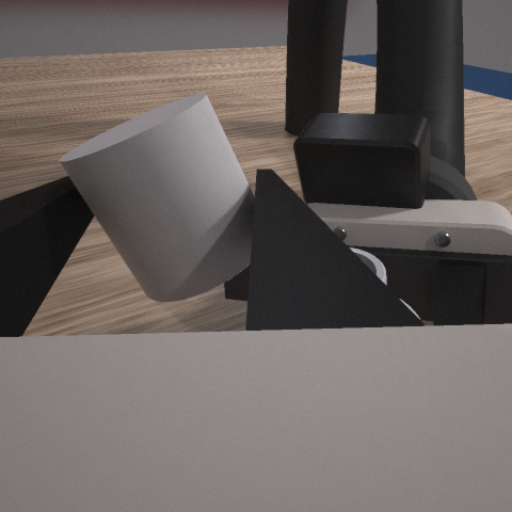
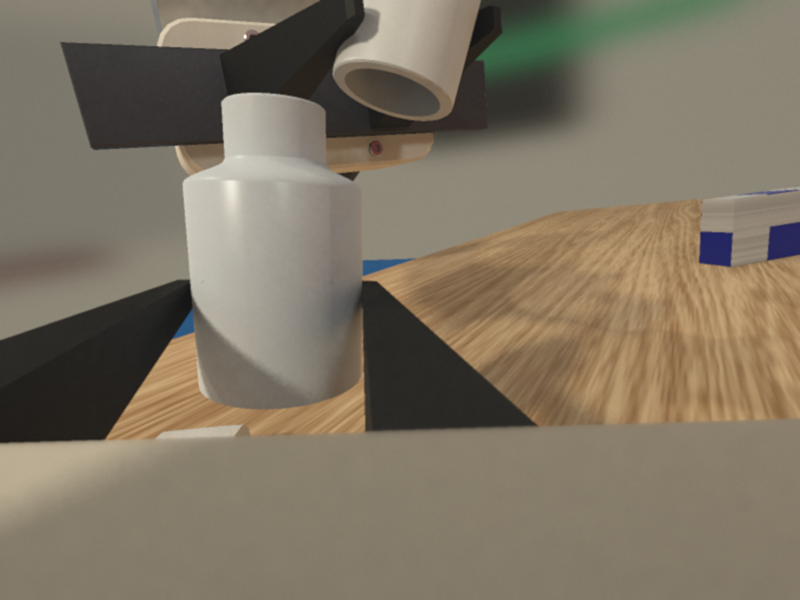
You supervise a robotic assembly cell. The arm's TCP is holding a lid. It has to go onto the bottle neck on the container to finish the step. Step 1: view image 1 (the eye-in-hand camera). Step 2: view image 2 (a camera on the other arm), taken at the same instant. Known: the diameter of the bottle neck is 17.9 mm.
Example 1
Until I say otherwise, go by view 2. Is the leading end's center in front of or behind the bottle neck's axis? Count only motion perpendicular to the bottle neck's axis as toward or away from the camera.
behind
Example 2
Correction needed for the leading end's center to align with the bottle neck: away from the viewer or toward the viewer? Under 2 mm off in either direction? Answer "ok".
toward
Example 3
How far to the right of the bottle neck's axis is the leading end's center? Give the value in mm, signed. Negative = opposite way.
+21.8
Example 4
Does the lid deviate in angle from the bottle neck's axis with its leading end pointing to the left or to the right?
left
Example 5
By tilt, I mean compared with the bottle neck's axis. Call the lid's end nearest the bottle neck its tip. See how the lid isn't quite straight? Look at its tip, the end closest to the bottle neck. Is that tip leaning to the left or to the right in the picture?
Left
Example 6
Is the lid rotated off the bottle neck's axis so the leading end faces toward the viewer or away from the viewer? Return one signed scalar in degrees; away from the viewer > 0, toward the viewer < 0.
-4
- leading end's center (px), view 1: [208, 256]
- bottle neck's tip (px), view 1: [334, 272]
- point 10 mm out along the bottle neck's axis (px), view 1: [329, 221]
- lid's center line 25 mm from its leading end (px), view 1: [137, 128]
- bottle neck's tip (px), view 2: [275, 106]
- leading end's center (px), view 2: [392, 94]
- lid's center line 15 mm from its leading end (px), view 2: [412, 16]
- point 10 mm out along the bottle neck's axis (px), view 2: [273, 45]
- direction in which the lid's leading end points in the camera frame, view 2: [-0.25, 0.96, 0.09]
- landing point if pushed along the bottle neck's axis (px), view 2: [392, 118]
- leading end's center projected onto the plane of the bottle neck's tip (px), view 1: [212, 276]
